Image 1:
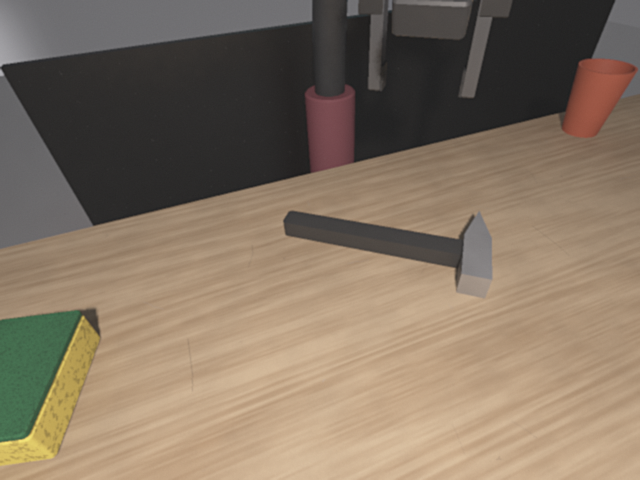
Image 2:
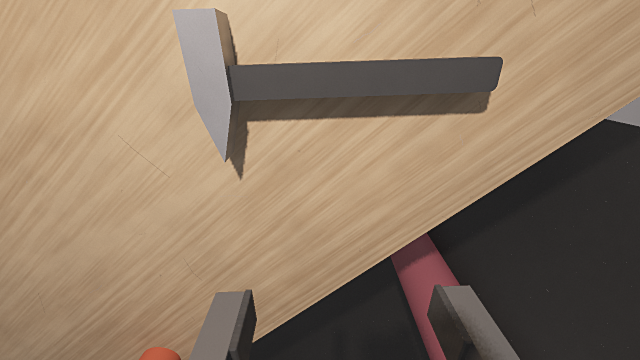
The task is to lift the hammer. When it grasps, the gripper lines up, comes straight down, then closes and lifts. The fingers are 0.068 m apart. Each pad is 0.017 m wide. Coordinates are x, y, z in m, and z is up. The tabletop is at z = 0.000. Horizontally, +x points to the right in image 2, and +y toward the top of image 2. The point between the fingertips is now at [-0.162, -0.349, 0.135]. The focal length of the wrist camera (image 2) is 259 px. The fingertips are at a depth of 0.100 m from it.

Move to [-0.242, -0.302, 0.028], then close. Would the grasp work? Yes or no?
No

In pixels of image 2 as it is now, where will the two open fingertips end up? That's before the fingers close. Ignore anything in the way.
[160, 120] and [261, 118]

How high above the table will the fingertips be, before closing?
0.028 m

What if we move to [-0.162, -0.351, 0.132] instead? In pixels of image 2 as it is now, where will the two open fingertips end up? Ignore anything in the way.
[256, 301] and [425, 297]

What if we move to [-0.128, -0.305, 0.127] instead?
[345, 191] and [540, 187]

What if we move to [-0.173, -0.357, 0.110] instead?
[244, 271] and [383, 267]

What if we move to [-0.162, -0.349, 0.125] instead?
[259, 282] and [419, 278]
